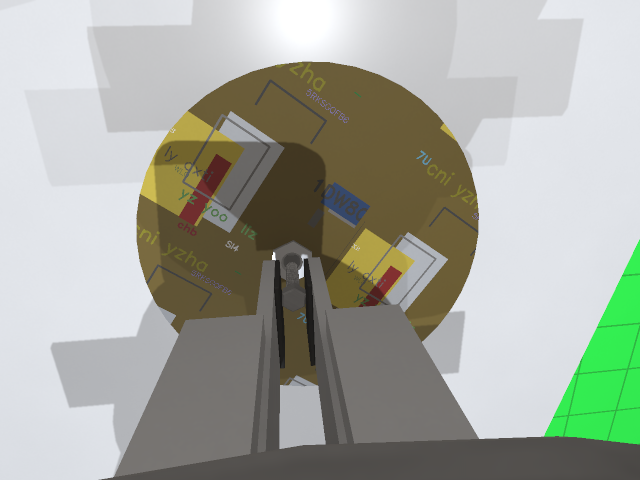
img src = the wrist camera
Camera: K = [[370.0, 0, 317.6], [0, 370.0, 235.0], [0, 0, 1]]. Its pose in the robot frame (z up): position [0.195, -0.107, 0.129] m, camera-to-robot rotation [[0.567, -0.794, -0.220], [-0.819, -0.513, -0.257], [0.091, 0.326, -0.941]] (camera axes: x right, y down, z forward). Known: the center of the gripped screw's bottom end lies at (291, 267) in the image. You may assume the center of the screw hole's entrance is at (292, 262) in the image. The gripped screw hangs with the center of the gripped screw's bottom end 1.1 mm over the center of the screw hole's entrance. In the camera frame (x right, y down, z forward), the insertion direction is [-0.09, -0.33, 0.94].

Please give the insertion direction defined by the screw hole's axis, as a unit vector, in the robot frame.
[0.00, 0.00, -1.00]

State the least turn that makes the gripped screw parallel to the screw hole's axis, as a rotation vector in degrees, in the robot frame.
[0, 0, 0]

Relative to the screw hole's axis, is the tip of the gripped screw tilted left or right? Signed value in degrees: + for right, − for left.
0.0

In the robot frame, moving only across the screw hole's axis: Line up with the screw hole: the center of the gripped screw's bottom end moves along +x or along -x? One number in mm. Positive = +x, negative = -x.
1

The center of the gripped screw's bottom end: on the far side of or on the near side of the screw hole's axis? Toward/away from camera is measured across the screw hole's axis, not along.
far side

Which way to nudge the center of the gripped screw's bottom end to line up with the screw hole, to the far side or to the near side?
near side

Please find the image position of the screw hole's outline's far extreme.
(292, 270)

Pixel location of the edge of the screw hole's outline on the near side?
(291, 254)

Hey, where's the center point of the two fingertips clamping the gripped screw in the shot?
(293, 295)

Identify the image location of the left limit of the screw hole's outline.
(283, 263)

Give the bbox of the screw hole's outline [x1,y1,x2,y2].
[283, 254, 300, 270]

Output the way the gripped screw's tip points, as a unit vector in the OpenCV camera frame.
[-0.09, -0.33, 0.94]

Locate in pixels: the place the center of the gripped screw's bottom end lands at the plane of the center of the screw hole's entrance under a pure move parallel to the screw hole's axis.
(291, 266)
